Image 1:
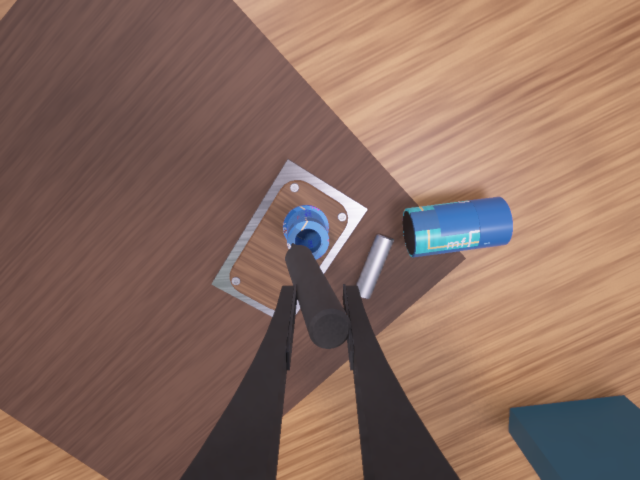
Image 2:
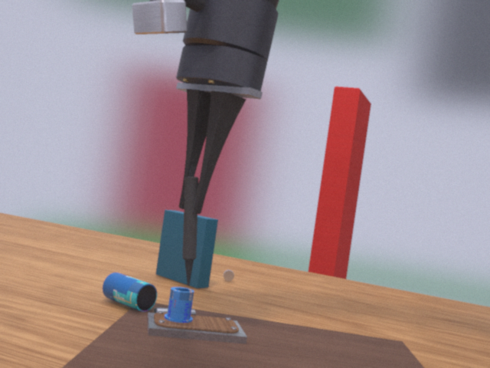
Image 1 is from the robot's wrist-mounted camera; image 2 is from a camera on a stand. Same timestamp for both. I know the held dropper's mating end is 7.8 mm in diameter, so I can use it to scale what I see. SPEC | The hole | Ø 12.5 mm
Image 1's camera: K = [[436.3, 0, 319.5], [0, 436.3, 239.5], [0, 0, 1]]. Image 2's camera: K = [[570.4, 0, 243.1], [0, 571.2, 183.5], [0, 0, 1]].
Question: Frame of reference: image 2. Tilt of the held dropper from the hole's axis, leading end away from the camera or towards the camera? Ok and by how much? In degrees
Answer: Towards, 2°

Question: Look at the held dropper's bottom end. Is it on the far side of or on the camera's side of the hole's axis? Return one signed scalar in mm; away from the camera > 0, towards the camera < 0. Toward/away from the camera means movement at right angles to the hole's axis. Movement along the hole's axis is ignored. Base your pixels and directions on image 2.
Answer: -5.7

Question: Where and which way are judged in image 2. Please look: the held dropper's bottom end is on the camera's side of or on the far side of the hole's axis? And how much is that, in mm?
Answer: Camera's side, 5.7 mm

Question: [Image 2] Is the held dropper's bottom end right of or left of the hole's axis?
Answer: Right

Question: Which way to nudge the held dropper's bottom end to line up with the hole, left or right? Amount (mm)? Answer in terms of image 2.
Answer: Left, 4.4 mm

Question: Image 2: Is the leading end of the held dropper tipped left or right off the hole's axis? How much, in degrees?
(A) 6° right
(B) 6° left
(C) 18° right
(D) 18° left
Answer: A
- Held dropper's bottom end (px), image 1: (292, 244)
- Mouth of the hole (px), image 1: (308, 241)
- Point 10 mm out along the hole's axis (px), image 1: (309, 248)
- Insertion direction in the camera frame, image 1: [-0.07, -0.30, 0.95]
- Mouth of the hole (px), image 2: (182, 289)
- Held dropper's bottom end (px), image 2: (188, 285)
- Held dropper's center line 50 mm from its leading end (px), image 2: (190, 225)
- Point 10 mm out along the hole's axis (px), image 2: (184, 277)
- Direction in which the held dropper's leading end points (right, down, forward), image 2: [-0.03, 1.00, -0.03]
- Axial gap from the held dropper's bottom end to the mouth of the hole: 5.1 mm
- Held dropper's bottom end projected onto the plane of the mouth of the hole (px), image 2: (187, 291)
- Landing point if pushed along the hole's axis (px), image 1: (292, 241)
